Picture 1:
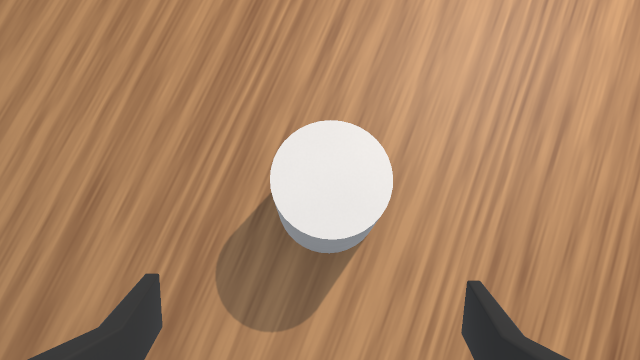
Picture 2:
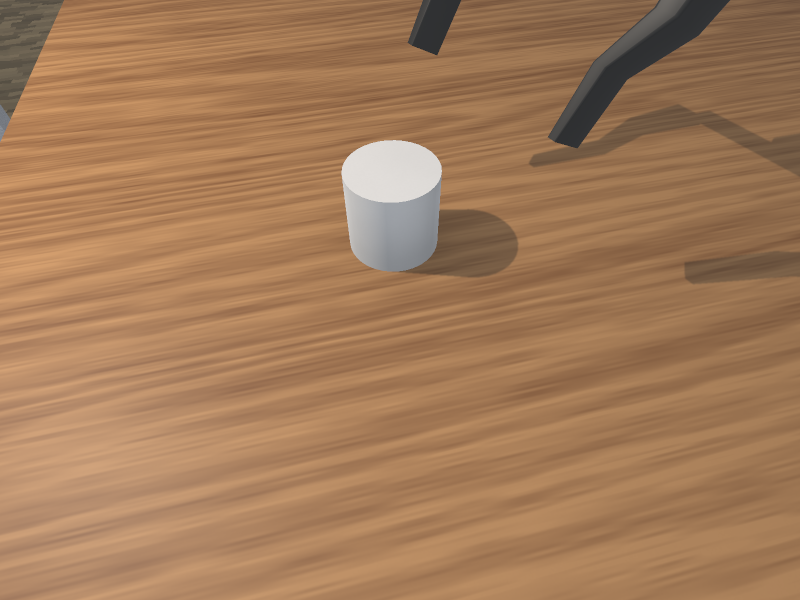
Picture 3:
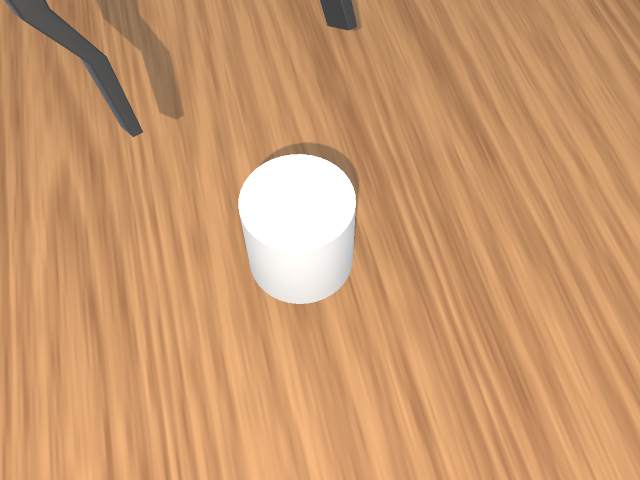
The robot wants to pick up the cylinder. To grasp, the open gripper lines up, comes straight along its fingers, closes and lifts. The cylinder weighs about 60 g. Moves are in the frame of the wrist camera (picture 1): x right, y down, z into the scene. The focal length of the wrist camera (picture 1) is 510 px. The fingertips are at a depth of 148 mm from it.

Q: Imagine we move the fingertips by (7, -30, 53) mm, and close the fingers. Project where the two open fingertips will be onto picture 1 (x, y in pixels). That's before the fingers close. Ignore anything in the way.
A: (220, 192) and (443, 197)

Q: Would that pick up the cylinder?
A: Yes

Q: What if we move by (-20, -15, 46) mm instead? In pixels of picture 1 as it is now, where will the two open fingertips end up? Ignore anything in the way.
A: (146, 232) and (378, 237)

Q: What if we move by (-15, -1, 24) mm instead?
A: (138, 282) and (399, 288)

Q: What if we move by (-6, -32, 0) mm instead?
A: (141, 191) and (444, 198)

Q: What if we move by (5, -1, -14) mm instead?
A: (164, 311) and (499, 318)

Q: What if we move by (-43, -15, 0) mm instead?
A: (13, 250) and (317, 257)

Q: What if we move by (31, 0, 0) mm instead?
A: (266, 301) and (569, 307)

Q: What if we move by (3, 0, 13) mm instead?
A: (185, 291) and (463, 297)
